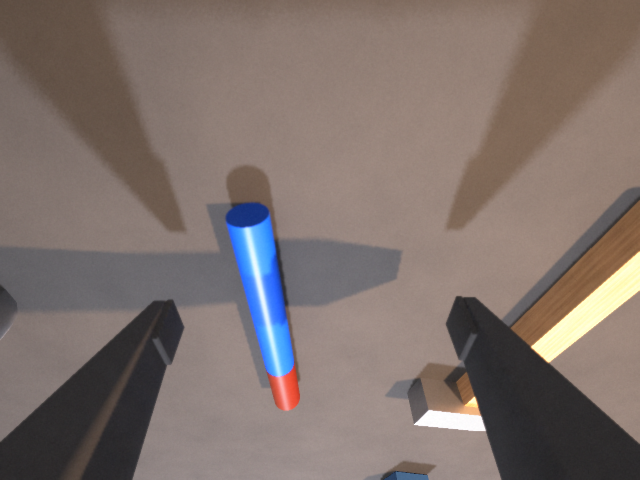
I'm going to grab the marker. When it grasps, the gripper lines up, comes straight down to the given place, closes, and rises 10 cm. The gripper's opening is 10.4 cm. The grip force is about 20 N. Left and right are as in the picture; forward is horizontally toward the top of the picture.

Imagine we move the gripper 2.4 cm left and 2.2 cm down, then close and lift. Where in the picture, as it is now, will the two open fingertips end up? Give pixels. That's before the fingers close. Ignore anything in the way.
(138, 273) and (379, 271)

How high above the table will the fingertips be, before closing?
0.6 cm

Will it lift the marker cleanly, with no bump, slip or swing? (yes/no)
yes
